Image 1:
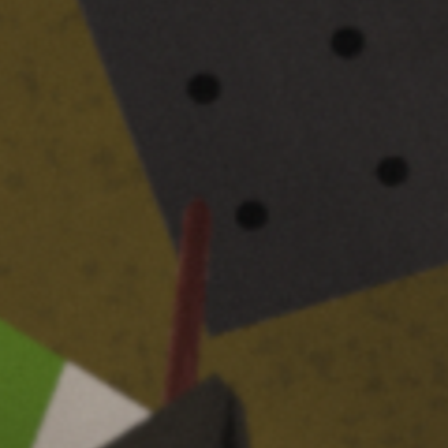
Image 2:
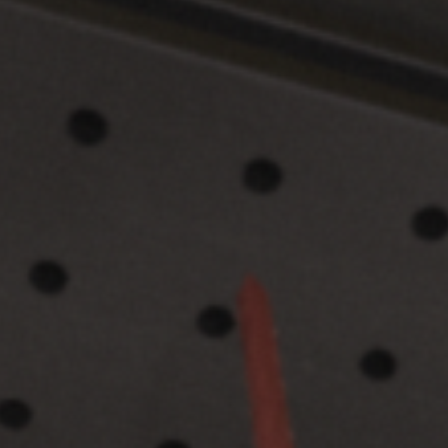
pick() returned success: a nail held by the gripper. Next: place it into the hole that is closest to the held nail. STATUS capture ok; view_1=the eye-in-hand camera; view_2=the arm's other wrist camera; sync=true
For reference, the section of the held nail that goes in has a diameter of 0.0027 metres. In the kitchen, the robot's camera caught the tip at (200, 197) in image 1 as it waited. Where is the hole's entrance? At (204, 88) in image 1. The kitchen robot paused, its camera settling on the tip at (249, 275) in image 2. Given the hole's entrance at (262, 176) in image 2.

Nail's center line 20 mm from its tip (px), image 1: (189, 299)
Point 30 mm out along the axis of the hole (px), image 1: (212, 241)
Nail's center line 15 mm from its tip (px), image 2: (263, 370)
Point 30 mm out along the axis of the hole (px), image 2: (244, 342)
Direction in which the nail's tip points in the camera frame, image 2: [-0.13, -0.52, 0.84]
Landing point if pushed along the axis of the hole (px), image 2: (261, 164)
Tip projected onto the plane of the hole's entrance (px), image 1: (195, 94)
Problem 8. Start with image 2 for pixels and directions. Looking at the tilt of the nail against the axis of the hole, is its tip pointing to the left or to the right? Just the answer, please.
Left
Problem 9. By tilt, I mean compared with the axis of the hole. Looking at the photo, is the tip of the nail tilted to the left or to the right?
To the left.
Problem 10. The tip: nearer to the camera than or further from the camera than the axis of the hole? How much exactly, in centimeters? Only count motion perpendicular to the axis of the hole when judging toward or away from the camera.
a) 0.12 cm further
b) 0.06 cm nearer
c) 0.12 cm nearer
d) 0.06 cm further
c
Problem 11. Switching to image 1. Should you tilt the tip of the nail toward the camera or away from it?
toward
